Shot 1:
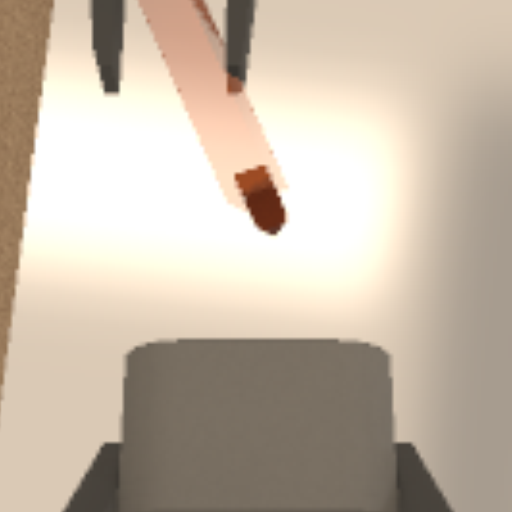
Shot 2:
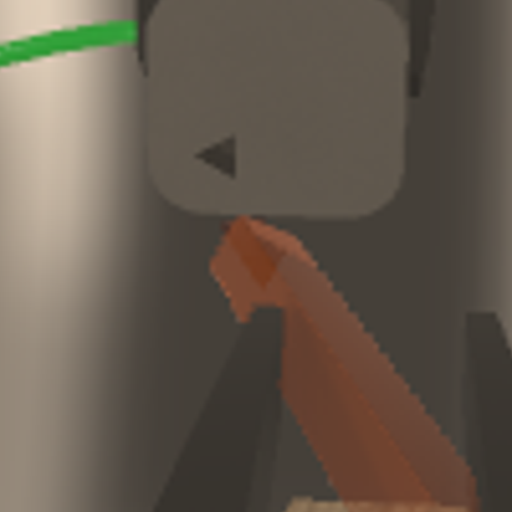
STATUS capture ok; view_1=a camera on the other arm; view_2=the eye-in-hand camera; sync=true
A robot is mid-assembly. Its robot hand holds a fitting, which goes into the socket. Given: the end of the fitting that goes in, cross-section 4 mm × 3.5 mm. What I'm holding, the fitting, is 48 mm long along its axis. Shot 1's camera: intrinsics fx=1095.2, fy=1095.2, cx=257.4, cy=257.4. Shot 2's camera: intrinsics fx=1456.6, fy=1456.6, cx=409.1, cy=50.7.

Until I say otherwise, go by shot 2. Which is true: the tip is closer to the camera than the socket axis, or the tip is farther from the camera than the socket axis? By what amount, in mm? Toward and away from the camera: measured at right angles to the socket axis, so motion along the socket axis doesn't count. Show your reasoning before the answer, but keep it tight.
Shot 2: tip at (237, 228), socket at (220, 156)
Shot 1: tip at (274, 230), socket at (309, 393)
Let g be the gap along the axis, d the offset away from shot 2's camera, and s the offset to the right in shot 2
s ≈ 3.3 mm
In shot 2 it looks 5.7 mm out along the axis: 0.4 g + 0.92 d - 0.03 s = 5.7
In shot 1 it looks 18.7 mm out along the axis: 0.96 g - 0.28 d - 0.06 s = 18.7
Solving: g = 19.1 mm, d = -2.0 mm
Final answer: 2.0 mm closer
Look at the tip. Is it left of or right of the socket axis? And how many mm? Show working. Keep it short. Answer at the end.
Tip at (237, 228), socket at (220, 156)
Gap along the axis ≈ 19.1 mm
Pushed straight in, it lands at (257, 147)
Its miss has a component of 33.0 px right
Scale that way ≈ 9.85 px/mm
Offset = 33.0 / 9.85 = 3.4 mm
Final answer: 3.4 mm right
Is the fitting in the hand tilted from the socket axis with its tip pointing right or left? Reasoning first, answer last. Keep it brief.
Tip at (237, 228)
30 mm back along its center line: (352, 403)
If it were straight, that would be at (192, 414)
The difference has a component of 152.7 px right
At about 14.13 px/mm, that's 152.7 / 14.13 = 10.8 mm
Its back end leans asin(10.8 / 30) = 21° that way, so its tip points left
Final answer: left
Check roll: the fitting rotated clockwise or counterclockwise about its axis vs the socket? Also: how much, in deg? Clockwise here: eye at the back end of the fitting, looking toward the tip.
Unclear from this view: somewhere between 37 deg clockwise and 4 deg clockwise. A closer look or another angle would help.
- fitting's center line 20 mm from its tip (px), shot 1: (212, 92)
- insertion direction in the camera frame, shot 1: [0.00, 0.92, -0.40]
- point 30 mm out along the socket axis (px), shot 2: (178, 297)
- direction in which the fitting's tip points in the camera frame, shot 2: [-0.38, -0.31, 0.87]
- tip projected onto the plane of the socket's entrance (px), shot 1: (275, 390)
